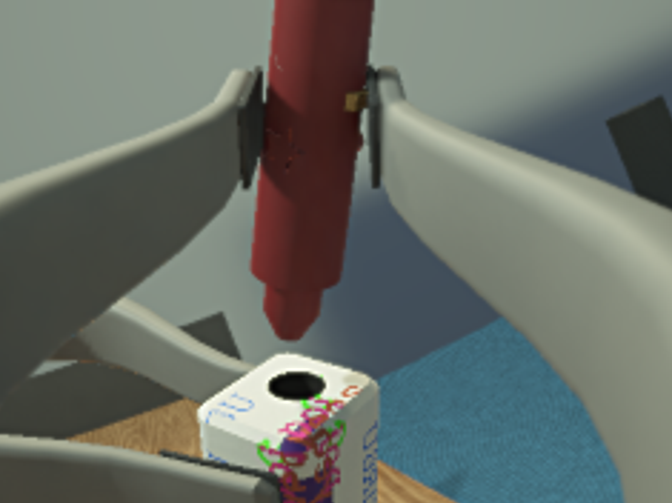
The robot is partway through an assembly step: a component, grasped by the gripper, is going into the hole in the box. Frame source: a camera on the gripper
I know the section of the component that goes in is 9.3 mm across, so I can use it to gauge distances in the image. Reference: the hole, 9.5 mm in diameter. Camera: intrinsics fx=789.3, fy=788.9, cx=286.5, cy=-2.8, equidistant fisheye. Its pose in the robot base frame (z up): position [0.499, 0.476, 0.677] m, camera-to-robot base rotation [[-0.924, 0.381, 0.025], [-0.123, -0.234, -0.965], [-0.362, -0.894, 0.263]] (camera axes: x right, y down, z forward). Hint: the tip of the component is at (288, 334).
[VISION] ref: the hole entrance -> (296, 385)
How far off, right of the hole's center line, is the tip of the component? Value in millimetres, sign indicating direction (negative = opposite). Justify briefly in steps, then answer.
Tip at (288, 334), hole at (296, 385)
Gap along the axis ≈ 8.7 mm
Pushed straight in, it lands at (290, 378)
Its miss has a component of 5.4 px left
Scale that way ≈ 6.03 px/mm
Offset = 5.4 / 6.03 = 0.9 mm
Final answer: -0.9
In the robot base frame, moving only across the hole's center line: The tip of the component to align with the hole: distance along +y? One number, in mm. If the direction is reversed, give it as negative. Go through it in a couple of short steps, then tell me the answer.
Move right ≈ 0.9 mm, along [-0.94, -0.13, -0.32]
Move farther from the camera ≈ -2.3 mm, along [0.02, -0.95, 0.32]
y: 0.9 × -0.13 + -2.3 × -0.95 = 2.1 mm
Final answer: 2.1
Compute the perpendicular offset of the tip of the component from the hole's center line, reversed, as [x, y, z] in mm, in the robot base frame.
[-0.9, 2.1, -1.0]
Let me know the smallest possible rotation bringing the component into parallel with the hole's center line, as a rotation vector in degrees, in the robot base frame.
[3, 8, -2]
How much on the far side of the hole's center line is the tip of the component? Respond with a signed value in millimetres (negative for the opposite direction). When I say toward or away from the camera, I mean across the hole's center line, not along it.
2.3
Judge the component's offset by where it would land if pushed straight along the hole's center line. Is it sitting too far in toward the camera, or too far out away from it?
Too far out away from it
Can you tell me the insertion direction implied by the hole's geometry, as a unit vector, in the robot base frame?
[0.34, -0.30, -0.89]
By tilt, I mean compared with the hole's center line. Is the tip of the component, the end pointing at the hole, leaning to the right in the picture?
No
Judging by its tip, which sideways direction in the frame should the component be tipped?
Right
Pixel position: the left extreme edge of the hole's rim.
(267, 386)
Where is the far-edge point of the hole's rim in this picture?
(295, 371)
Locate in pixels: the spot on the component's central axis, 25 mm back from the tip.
(304, 195)
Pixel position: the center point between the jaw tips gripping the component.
(315, 101)
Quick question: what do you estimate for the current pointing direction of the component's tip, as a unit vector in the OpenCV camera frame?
[-0.09, 0.99, 0.11]
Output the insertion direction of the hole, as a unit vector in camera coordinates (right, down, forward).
[0.04, 1.00, 0.06]
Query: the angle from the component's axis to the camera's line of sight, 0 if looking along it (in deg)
59
